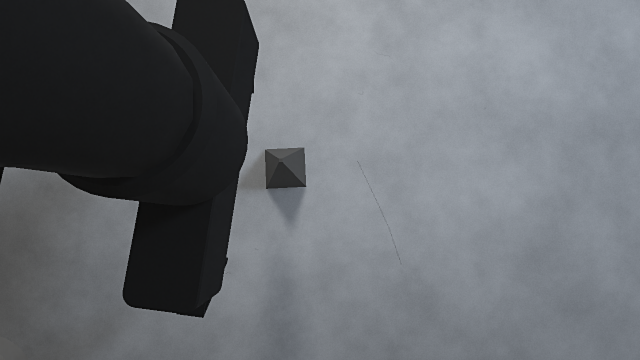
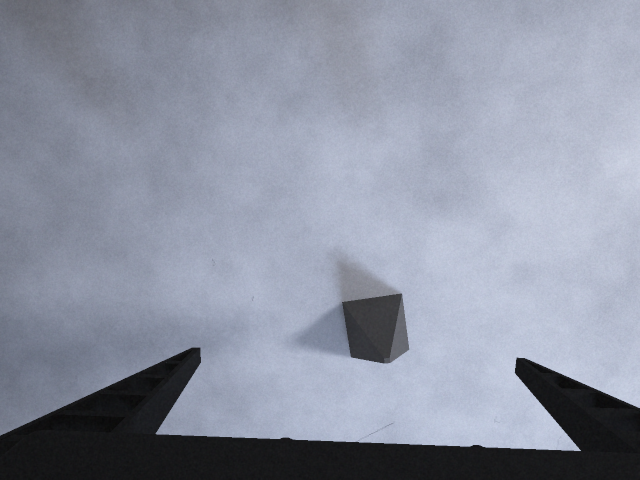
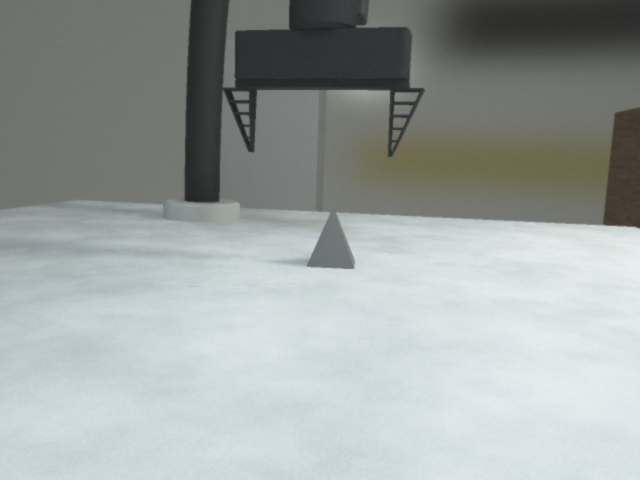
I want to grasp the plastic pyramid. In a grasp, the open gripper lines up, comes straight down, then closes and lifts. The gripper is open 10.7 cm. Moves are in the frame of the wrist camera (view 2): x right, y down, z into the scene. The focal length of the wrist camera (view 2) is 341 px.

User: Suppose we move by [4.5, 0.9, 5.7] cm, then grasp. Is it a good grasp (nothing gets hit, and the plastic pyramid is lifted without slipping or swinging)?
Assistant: Yes.

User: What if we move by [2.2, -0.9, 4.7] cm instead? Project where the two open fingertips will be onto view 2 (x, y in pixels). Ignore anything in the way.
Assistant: [280, 303] and [505, 309]

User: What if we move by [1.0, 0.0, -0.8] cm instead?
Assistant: [222, 363] and [563, 375]

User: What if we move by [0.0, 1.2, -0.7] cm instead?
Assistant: [192, 398] and [528, 411]
